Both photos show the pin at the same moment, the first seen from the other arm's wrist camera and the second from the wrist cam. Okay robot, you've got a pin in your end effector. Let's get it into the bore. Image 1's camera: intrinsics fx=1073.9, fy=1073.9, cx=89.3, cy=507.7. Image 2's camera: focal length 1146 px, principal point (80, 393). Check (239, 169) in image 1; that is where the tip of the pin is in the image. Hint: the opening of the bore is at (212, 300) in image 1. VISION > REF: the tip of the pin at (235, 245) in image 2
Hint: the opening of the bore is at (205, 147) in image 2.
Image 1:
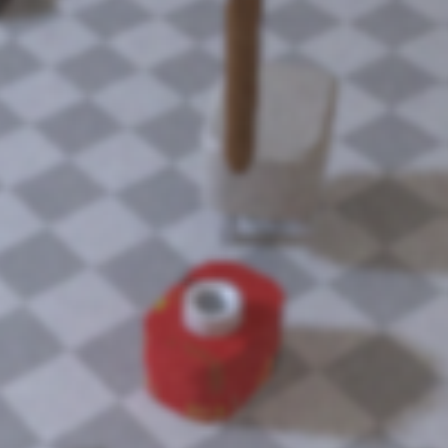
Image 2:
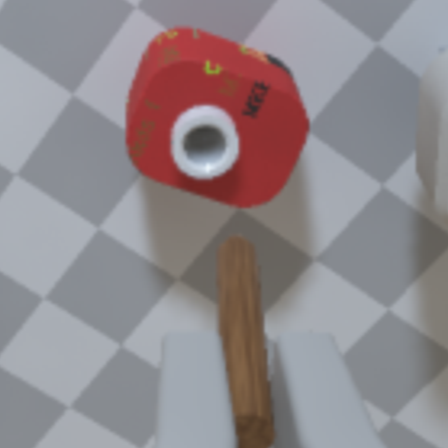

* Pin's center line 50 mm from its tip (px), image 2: (244, 386)
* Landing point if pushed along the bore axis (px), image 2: (222, 166)

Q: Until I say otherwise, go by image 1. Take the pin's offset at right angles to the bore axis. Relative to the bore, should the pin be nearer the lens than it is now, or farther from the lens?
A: Nearer

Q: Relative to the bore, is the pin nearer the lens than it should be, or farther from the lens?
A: Farther
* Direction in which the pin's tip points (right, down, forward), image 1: [0.09, 0.54, 0.83]
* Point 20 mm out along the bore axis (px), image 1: (214, 241)

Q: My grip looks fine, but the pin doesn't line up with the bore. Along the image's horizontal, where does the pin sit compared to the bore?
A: To the right of it.

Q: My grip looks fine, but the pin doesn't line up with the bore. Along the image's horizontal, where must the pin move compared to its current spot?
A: To the left of it.
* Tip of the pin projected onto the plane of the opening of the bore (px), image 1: (233, 293)
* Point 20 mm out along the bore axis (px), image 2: (210, 183)

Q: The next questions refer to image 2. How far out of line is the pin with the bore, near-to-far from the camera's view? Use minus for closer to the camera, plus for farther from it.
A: +5.3 mm

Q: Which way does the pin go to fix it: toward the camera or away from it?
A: Toward the camera, 5.3 mm.
